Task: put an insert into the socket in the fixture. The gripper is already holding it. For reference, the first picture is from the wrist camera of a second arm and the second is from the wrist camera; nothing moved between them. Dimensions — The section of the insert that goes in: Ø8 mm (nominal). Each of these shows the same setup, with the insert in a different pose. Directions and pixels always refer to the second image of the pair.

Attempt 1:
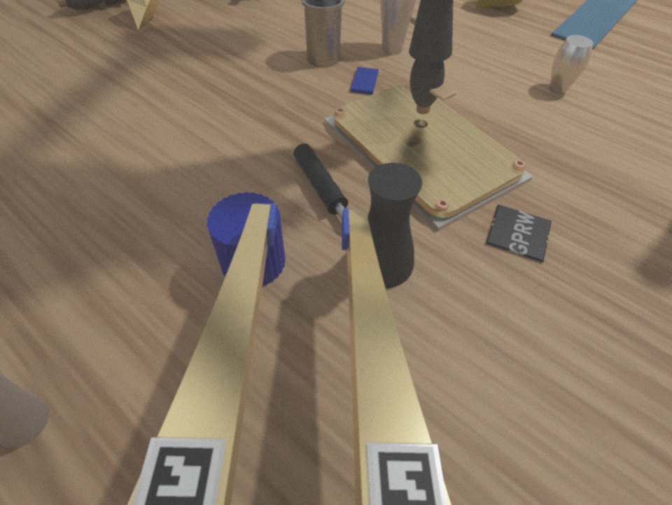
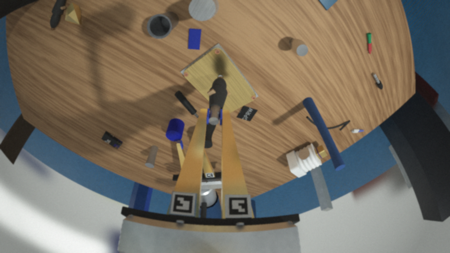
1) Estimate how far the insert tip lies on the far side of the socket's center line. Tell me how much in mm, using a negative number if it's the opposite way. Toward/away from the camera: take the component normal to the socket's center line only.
-2.3
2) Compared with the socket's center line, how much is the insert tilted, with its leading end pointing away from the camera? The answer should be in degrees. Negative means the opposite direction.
0
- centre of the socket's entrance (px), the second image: [220, 77]
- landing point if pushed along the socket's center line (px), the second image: [220, 76]
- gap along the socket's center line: 7.3 mm

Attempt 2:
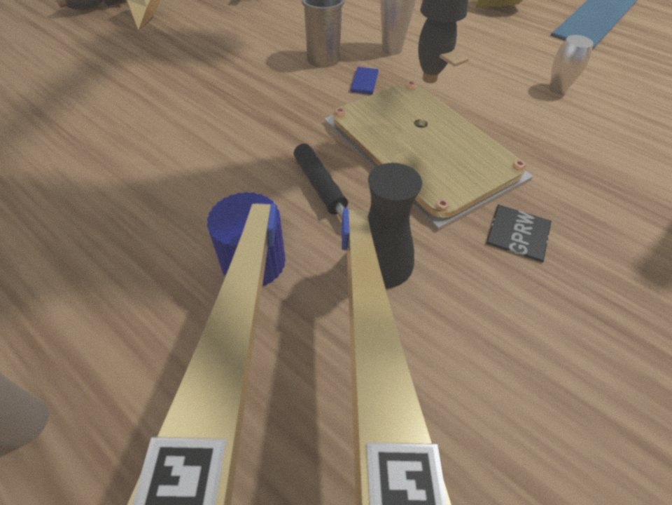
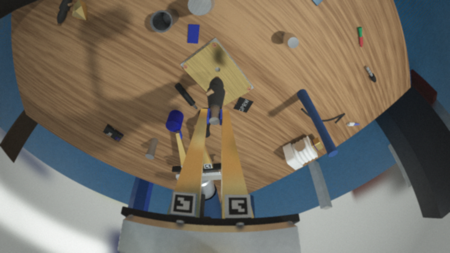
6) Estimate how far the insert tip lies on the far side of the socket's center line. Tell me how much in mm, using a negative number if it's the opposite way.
0.0
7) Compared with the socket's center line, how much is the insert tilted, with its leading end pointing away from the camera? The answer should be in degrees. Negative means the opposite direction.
0
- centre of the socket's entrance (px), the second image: [217, 69]
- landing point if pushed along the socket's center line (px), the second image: [217, 69]
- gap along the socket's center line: 27.8 mm

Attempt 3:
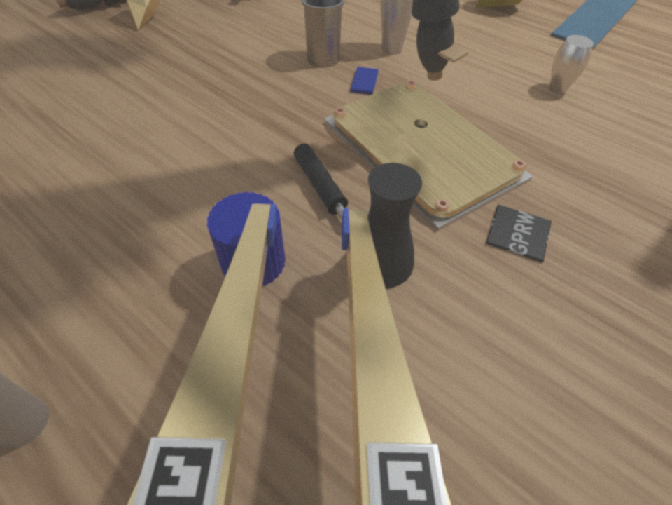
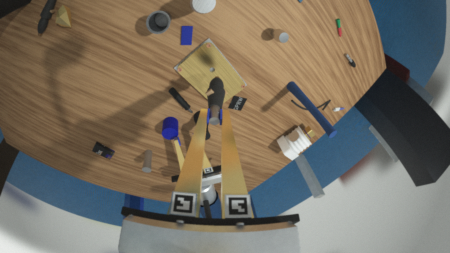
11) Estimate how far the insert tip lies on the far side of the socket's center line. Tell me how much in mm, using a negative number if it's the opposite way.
0.9
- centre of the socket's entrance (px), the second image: [212, 70]
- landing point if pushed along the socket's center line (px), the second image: [213, 70]
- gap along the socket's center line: 29.9 mm

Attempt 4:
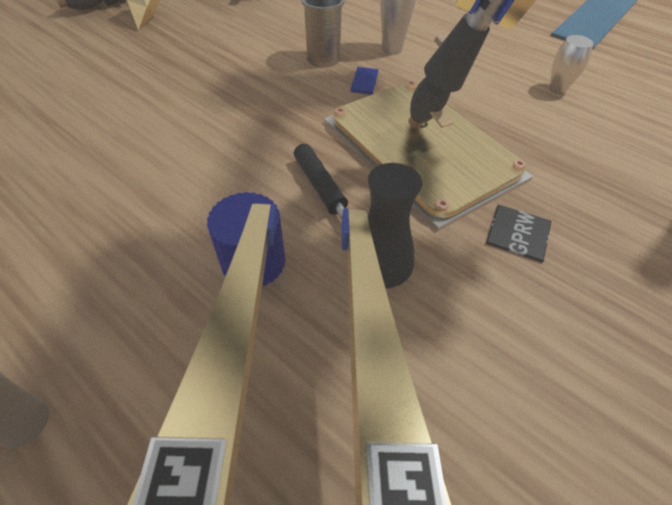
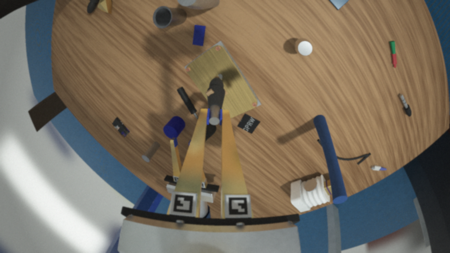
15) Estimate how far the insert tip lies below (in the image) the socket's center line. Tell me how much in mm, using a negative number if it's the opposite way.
2.3
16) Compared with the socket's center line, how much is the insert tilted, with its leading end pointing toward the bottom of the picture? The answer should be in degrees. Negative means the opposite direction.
-9
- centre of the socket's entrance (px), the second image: [220, 76]
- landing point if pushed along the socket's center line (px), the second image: [217, 78]
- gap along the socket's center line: 1.8 mm
